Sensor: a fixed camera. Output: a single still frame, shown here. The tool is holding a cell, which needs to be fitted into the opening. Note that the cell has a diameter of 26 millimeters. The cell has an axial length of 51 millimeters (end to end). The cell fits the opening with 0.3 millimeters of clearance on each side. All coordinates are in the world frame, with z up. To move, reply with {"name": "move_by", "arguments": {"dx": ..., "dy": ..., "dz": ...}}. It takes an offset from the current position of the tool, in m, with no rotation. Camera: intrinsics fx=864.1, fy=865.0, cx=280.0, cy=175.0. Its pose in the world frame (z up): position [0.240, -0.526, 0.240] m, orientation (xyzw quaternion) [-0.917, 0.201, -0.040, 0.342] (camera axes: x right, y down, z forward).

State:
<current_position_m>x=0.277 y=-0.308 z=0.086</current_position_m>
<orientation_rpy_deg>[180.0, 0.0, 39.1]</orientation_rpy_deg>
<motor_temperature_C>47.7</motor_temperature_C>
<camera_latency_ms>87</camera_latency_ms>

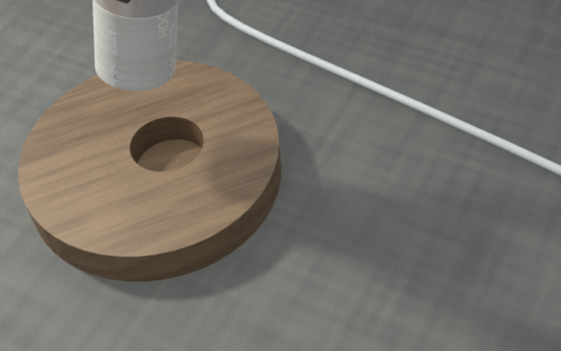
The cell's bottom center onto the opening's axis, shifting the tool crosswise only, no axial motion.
{"name": "move_by", "arguments": {"dx": 0.003, "dy": -0.005, "dz": 0.000}}
